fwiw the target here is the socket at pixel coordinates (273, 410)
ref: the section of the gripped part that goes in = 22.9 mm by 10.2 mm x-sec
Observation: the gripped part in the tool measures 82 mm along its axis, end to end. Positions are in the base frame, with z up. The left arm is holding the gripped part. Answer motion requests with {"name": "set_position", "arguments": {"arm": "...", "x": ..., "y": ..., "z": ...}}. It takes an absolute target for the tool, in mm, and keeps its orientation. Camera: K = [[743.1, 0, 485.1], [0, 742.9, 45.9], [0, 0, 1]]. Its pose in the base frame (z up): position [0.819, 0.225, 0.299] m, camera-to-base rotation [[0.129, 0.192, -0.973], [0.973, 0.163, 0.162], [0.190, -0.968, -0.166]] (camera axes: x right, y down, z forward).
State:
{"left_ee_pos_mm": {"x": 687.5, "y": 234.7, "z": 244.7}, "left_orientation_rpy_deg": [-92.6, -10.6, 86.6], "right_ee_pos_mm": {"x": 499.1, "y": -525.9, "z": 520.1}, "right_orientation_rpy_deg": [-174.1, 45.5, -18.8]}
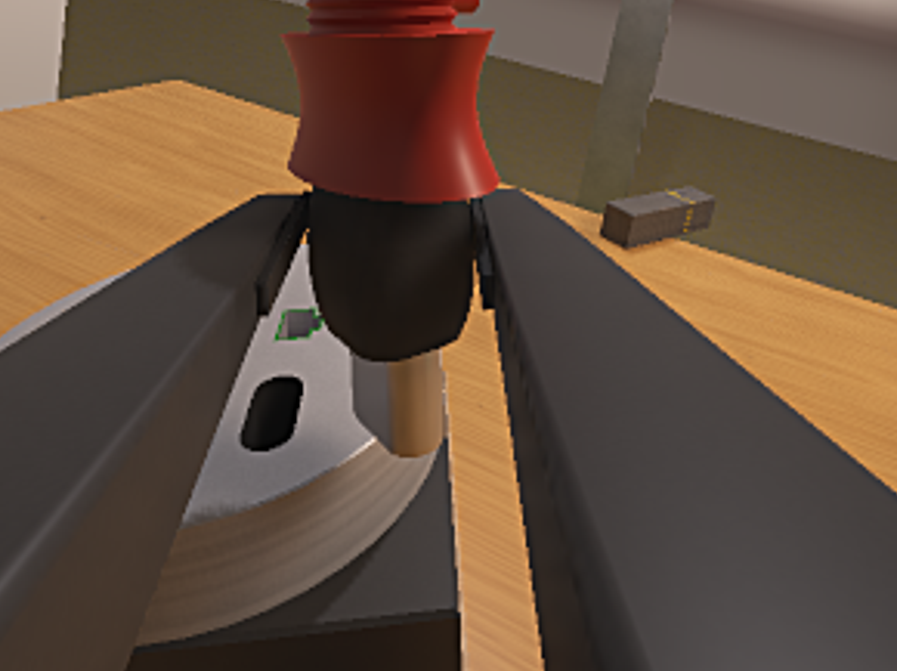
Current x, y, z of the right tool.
{"x": 499.1, "y": -525.9, "z": 520.1}

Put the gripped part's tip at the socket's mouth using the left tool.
{"name": "set_position", "arguments": {"arm": "left", "x": 666.9, "y": 212.1, "z": 229.9}}
